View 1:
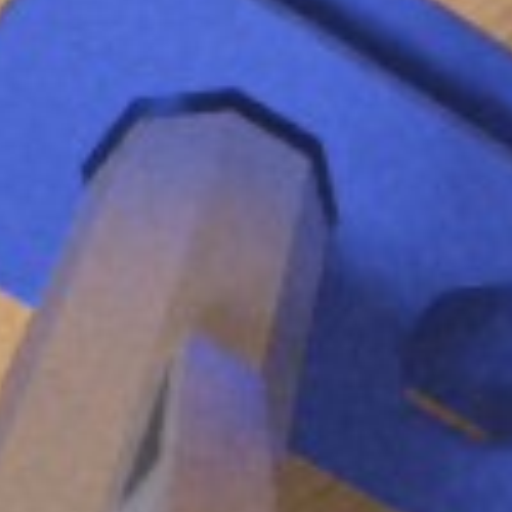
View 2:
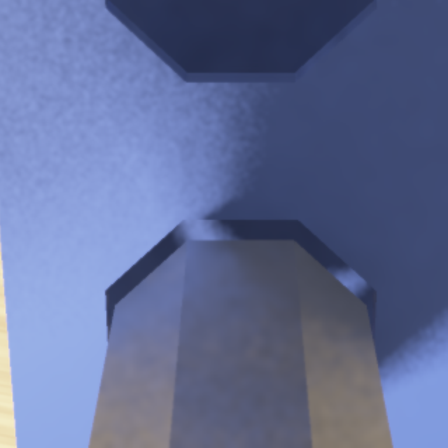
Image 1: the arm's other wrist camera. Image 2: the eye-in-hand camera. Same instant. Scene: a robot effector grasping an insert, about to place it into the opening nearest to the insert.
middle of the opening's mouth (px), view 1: (211, 196)
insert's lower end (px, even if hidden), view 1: (211, 203)
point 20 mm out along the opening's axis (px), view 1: (171, 320)
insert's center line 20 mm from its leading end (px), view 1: (170, 330)
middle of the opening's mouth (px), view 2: (240, 339)
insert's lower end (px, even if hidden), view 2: (240, 343)
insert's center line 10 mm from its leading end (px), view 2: (240, 408)
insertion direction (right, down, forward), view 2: [0.01, -0.33, 0.94]
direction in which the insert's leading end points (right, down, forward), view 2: [0.00, -0.33, 0.94]
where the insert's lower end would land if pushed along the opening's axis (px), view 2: (240, 337)
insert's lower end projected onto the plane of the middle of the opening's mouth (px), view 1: (212, 197)

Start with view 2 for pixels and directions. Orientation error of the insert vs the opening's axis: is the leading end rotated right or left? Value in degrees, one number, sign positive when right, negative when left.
0

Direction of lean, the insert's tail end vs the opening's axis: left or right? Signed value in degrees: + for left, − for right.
0
